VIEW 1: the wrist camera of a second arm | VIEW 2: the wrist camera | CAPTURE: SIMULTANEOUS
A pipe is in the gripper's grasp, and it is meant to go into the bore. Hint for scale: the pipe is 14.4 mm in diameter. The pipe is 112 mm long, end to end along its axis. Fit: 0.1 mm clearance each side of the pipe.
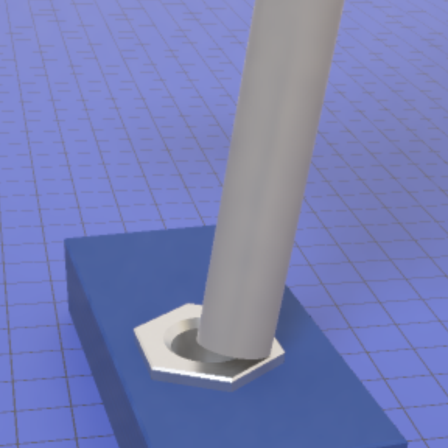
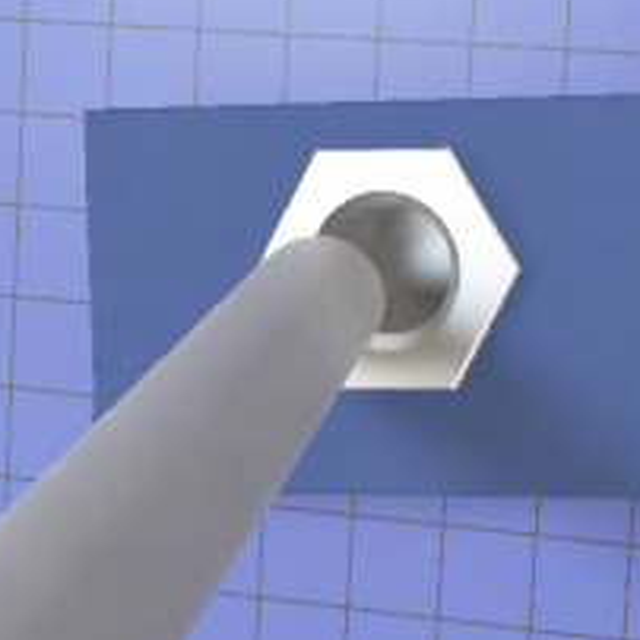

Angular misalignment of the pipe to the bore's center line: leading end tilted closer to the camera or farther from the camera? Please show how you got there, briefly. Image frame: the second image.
Leading end at (319, 298)
50 mm back along its center line: (188, 462)
If it were straight, that would be at (74, 342)
The difference has a component of 80.9 px closer to the camera
At about 11.75 px/mm, that's 80.9 / 11.75 = 6.9 mm
Its tail end leans asin(6.9 / 50) = 8° that way, so its leading end points farther from the camera
=> Farther
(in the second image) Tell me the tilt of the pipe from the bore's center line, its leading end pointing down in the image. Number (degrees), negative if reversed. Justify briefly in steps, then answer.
Leading end at (319, 298)
50 mm back along its center line: (188, 462)
If it were straight, that would be at (74, 342)
The difference has a component of 137.7 px down in the image
At about 12.73 px/mm, that's 137.7 / 12.73 = 10.8 mm
Its tail end leans asin(10.8 / 50) = 12° that way, so its leading end points up in the image
=> -12
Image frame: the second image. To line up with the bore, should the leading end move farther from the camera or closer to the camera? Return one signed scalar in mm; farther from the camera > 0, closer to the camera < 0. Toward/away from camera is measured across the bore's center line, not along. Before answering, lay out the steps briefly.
The second image: leading end at (319, 298), bore at (383, 270)
The first image: leading end at (233, 345), bore at (208, 338)
Let g be the gap along the axis, d the offset away from the second image's camera, and s the offset downward in the second image
s ≈ 2.0 mm
In the second image it looks 7.3 mm out along the axis: 0.34 g + 0.94 d - 0.02 s = 7.3
In the first image it looks -1.1 mm out along the axis: 0.87 g - 0.45 d + 0.22 s = -1.1
Solving: g = 1.9 mm, d = 7.1 mm
=> -7.1
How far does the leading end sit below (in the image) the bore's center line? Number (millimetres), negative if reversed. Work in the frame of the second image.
2.0
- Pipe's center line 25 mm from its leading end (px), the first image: (259, 213)
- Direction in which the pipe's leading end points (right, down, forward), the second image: [0.00, -0.25, 0.97]
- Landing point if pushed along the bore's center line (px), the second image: (326, 297)
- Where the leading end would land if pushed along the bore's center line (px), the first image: (233, 354)
